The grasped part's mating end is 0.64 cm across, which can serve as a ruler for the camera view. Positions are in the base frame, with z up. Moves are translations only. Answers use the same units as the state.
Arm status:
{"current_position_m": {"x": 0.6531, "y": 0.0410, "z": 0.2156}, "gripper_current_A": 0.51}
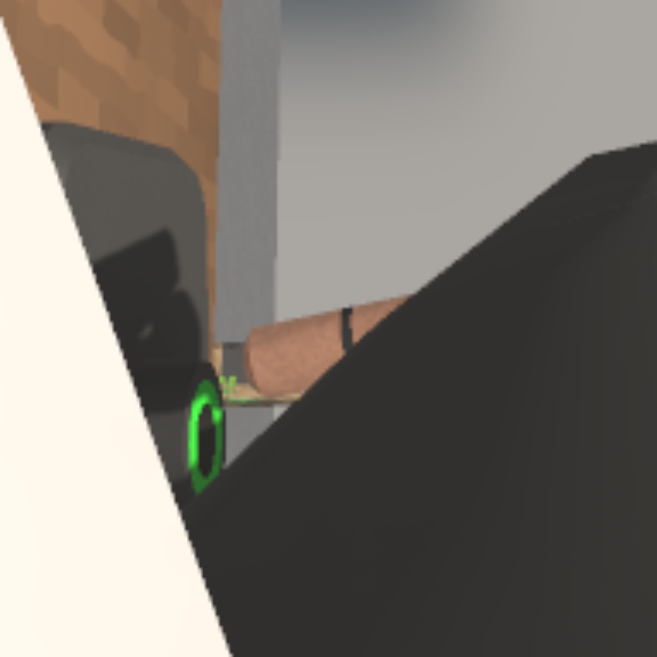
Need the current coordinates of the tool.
{"x": 0.6531, "y": 0.0410, "z": 0.2156}
